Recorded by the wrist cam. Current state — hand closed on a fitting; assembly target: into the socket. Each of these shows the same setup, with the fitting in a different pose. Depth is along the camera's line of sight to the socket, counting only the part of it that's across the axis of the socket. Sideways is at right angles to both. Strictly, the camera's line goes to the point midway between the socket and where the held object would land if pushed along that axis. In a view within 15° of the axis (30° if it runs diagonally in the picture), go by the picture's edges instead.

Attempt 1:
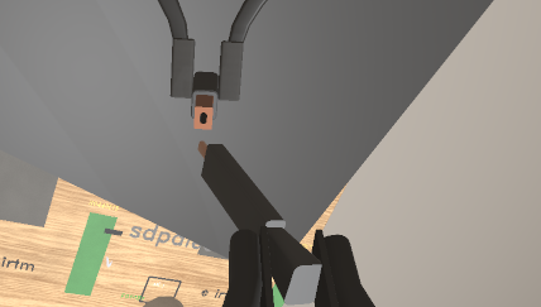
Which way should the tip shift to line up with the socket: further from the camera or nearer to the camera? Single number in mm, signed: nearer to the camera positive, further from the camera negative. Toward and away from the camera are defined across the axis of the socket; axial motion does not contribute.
-3
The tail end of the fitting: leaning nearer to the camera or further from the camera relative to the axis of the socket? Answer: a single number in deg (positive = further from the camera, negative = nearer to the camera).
0
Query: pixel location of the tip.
x=201, y=146
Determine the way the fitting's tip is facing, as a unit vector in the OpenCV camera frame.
[-0.32, -0.61, 0.73]

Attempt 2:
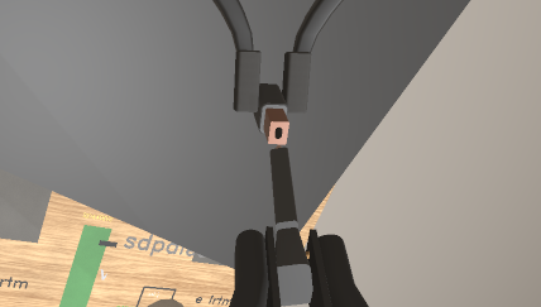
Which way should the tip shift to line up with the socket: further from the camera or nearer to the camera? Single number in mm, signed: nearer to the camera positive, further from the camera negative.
-2
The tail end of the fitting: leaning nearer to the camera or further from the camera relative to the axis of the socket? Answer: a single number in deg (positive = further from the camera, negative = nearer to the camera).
-4
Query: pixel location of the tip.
x=279, y=150
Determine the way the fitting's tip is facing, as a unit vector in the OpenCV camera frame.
[0.06, -0.60, 0.80]

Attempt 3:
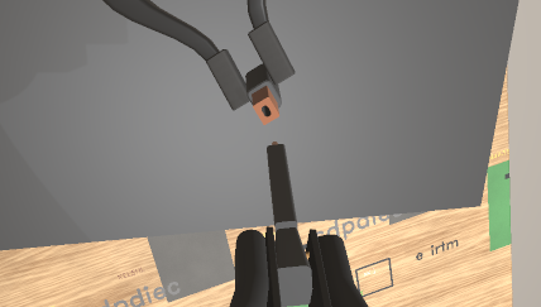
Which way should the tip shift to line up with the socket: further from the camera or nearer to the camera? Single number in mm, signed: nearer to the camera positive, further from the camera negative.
3
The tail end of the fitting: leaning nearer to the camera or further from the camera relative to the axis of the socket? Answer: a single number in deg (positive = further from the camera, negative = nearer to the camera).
1
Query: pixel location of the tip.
x=275, y=146
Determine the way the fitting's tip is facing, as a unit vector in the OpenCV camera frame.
[0.04, -0.62, 0.78]

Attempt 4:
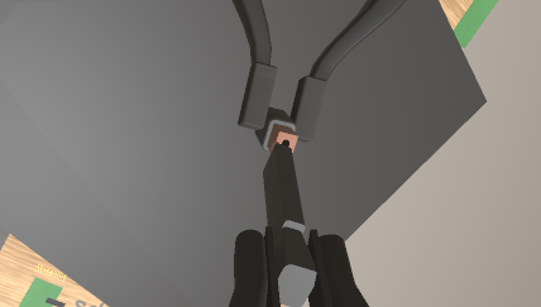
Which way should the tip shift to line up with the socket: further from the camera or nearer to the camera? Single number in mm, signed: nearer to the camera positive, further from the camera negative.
-2
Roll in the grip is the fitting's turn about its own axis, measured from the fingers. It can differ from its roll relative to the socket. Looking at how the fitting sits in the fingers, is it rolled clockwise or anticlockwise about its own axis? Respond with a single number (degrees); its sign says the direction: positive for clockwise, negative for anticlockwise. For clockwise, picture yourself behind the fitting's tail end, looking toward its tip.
16
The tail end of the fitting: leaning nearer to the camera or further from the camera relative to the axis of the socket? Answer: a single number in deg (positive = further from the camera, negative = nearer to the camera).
6
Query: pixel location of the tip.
x=275, y=146
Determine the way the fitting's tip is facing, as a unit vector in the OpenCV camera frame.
[0.04, -0.62, 0.78]

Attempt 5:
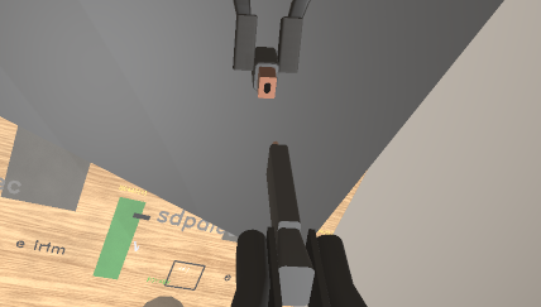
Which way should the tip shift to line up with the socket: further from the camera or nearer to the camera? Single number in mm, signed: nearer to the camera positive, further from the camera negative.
0
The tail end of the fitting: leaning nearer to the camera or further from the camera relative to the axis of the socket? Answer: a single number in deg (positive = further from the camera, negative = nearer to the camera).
0
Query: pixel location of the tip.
x=275, y=146
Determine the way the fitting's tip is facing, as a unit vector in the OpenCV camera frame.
[0.04, -0.62, 0.78]

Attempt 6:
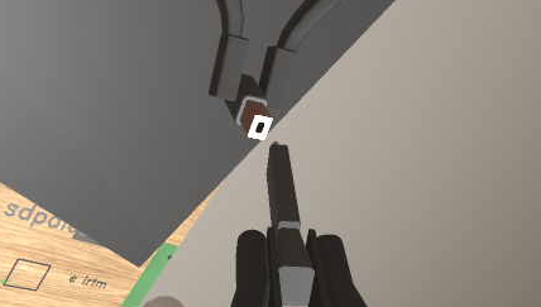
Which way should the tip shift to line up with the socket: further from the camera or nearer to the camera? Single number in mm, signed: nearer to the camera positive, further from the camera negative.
1
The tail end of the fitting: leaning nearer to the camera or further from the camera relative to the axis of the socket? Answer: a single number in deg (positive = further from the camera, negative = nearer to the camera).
-9
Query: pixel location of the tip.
x=275, y=146
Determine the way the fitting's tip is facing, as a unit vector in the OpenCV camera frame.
[0.04, -0.62, 0.78]

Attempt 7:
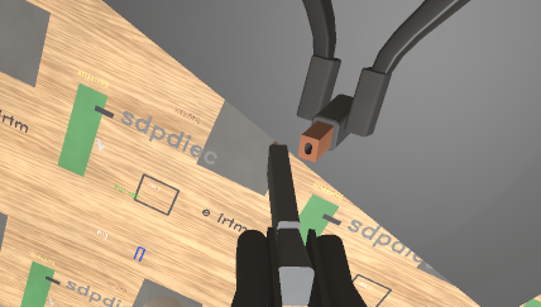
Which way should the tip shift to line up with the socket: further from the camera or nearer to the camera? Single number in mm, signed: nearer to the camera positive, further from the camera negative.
3
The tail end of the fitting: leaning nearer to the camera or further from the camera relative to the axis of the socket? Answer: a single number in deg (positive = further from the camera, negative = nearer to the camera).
-23
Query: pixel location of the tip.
x=275, y=146
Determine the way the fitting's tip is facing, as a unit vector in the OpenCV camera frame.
[0.04, -0.62, 0.78]

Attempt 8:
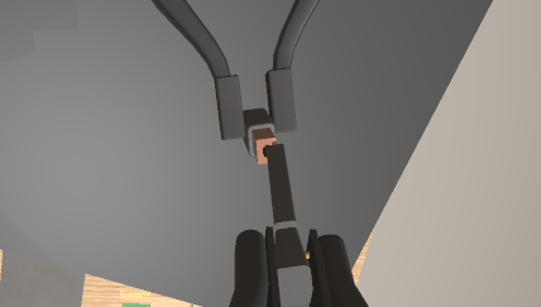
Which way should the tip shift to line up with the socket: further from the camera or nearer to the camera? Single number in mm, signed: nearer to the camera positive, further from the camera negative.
-1
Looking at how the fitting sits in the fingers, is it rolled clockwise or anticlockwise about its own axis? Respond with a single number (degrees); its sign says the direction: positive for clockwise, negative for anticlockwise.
-14
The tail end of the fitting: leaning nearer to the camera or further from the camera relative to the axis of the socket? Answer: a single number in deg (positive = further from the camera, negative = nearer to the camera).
5
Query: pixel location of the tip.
x=275, y=146
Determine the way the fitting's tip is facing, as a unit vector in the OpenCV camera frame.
[0.04, -0.62, 0.78]
